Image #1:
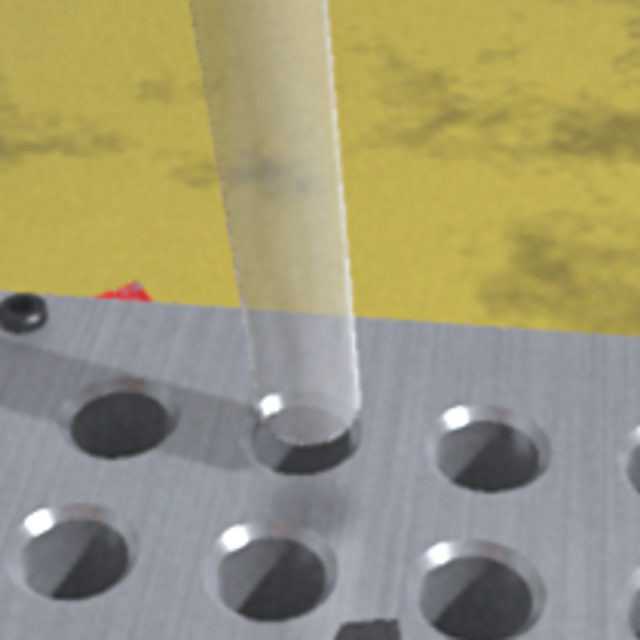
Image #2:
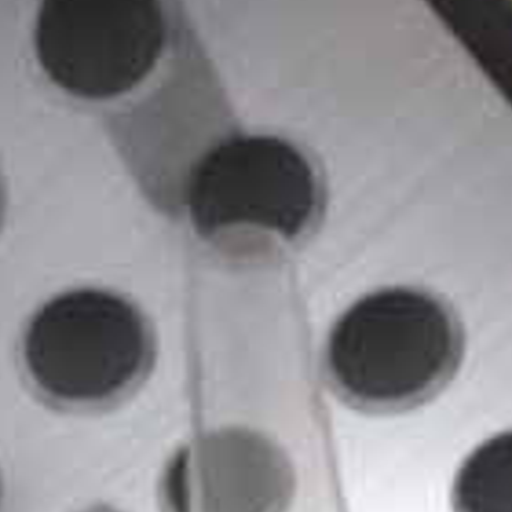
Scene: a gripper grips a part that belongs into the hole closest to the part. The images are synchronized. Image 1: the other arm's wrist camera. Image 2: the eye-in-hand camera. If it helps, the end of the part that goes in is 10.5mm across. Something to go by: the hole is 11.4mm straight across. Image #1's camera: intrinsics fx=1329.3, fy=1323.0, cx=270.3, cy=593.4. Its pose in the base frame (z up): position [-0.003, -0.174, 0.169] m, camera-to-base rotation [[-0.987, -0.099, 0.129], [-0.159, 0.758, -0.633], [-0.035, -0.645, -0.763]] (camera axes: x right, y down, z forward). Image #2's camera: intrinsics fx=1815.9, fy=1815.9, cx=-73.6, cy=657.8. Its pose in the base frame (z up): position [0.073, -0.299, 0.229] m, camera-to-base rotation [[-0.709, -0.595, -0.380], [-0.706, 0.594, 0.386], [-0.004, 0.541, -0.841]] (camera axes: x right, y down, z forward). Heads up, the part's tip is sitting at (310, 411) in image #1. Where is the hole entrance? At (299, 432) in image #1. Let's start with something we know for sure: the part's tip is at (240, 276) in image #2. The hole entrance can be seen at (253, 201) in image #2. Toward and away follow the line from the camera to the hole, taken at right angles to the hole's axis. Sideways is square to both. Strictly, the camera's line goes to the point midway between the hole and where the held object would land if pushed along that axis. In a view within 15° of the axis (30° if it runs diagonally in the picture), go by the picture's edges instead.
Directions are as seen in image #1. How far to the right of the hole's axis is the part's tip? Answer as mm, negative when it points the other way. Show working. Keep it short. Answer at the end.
Leading end at (310, 411), hole at (299, 432)
Gap along the axis ≈ 7.2 mm
Pushed straight in, it lands at (310, 460)
Its miss has a component of 10.5 px to the right
Scale that way ≈ 9.14 px/mm
Offset = 10.5 / 9.14 = 1.1 mm
=> 1.1
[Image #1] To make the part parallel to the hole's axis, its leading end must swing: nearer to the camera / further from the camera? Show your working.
If it were straight, the part would be seen about 48° from end-on
It's seen about 45° from end-on
Its tail end leans 48 - 45 = 3° nearer to the camera, so its leading end points further from the camera
=> Nearer
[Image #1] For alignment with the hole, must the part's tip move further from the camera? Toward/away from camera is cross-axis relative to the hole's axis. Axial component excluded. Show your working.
Image #1: leading end at (310, 411), hole at (299, 432)
Image #2: leading end at (240, 276), hole at (253, 201)
Let g be the gap along the axis, d the offset away from image #1's camera, and s the offset to the right in image #1
s ≈ 1.1 mm
In image #1 it looks 2.2 mm out along the axis: 0.73 g + 0.68 d = 2.2
In image #2 it looks -3.6 mm across the axis (right is positive): 0.9 d + 0.44 s = -3.6
Solving: g = 7.2 mm, d = -4.5 mm
=> Yes
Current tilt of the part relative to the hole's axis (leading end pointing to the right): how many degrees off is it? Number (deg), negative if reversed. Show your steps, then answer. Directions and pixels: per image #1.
Leading end at (310, 411)
30 mm back along its center line: (279, 167)
If it were straight, that would be at (305, 153)
The difference has a component of 26.7 px to the left
At about 11.56 px/mm, that's 26.7 / 11.56 = 2.3 mm
Its tail end leans asin(2.3 / 30) = 4° that way, so its leading end points to the right
=> 4
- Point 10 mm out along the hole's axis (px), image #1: (298, 362)
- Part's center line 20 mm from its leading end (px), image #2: (251, 368)
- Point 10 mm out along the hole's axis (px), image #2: (270, 239)
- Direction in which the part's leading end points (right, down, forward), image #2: [0.10, -0.54, 0.83]
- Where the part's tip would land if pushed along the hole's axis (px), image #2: (229, 247)
